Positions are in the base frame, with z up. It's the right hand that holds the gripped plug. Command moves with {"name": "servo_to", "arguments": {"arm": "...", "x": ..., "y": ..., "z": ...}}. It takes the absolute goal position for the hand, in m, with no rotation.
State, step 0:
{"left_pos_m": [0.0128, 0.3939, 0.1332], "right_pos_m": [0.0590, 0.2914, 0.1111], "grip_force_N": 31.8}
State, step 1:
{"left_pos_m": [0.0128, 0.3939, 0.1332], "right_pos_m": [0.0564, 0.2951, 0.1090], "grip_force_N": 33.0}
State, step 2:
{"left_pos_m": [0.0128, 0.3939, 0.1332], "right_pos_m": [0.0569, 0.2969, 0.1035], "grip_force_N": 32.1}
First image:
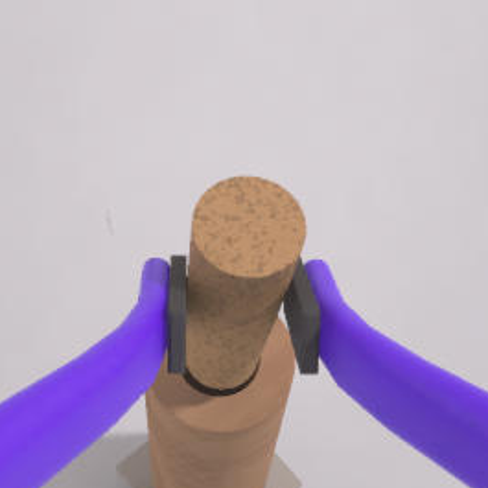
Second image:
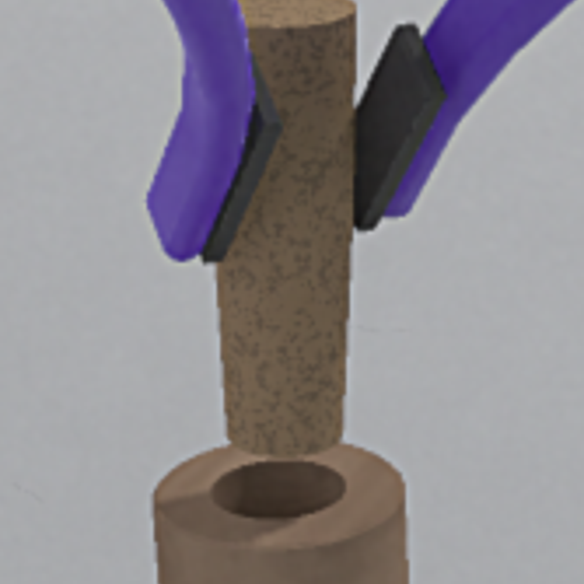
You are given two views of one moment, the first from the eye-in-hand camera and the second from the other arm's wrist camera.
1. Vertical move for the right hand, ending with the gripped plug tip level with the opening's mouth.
{"name": "servo_to", "arguments": {"arm": "right", "x": 0.0569, "y": 0.2969, "z": 0.0968}}
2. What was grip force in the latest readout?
32.1 N
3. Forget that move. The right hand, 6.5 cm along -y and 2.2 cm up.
{"name": "servo_to", "arguments": {"arm": "right", "x": 0.0569, "y": 0.2319, "z": 0.1255}}
